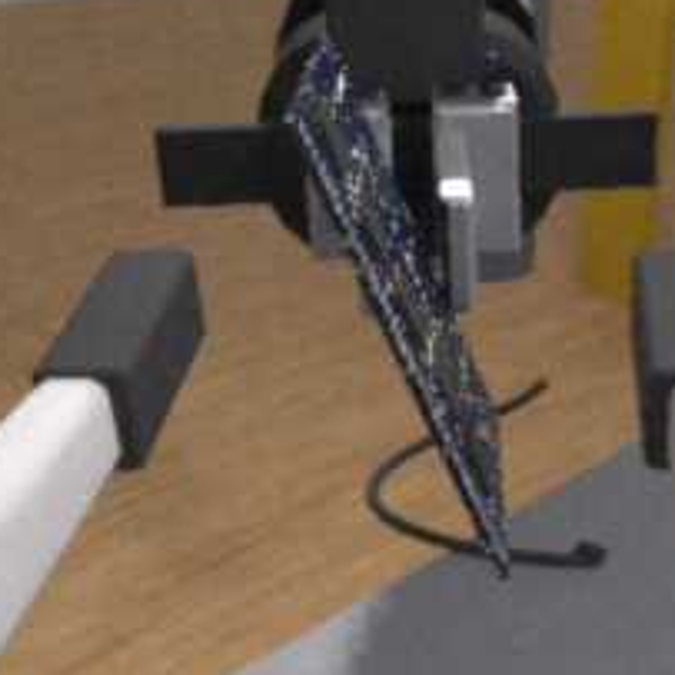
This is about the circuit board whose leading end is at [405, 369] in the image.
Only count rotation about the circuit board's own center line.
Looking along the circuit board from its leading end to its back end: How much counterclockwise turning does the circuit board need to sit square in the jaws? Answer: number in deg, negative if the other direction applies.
-20
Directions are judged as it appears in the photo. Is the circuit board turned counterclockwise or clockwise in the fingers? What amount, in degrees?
counterclockwise, 20°
